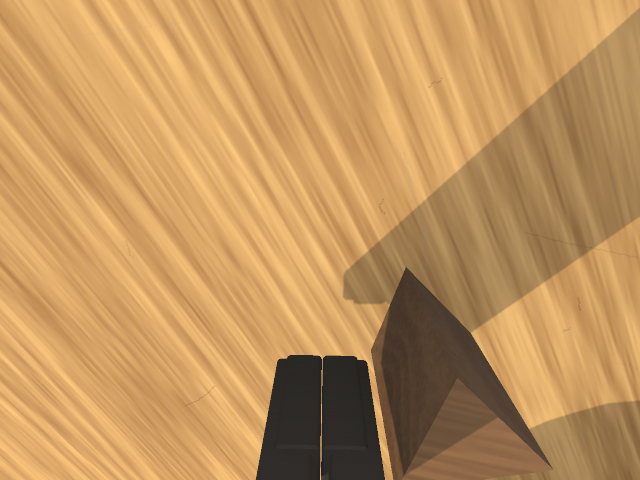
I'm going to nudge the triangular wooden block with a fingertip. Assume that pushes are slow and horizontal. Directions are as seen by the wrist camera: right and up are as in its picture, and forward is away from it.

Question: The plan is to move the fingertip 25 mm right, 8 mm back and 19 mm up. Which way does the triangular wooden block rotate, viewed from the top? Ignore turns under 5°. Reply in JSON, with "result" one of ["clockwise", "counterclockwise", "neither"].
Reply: {"result": "clockwise"}
